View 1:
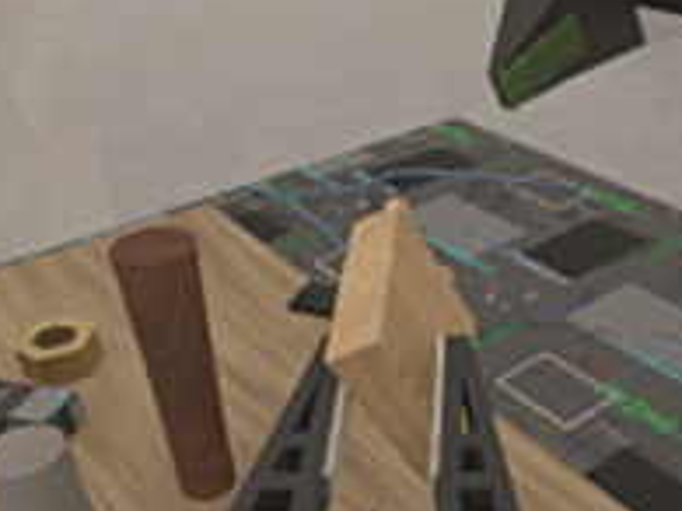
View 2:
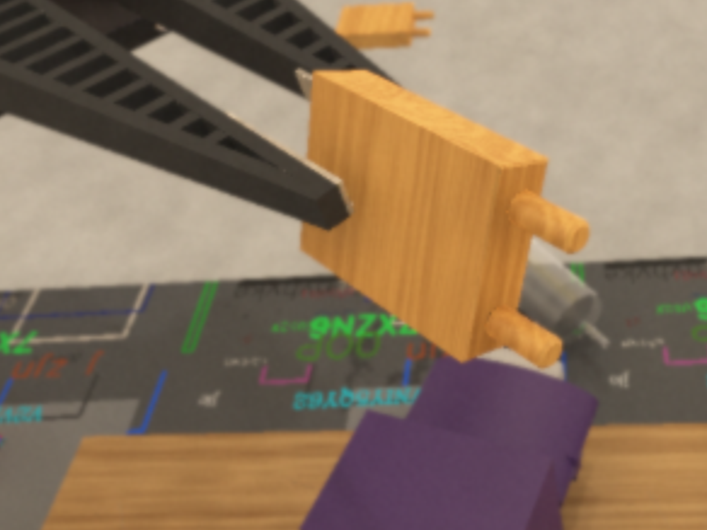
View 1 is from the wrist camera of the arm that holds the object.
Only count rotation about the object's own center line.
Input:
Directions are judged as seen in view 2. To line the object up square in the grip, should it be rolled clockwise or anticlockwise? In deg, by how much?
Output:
anticlockwise, 27°
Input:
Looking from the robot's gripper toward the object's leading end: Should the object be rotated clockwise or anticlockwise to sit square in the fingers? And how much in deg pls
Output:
clockwise, 27°
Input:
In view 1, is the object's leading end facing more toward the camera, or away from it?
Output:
away
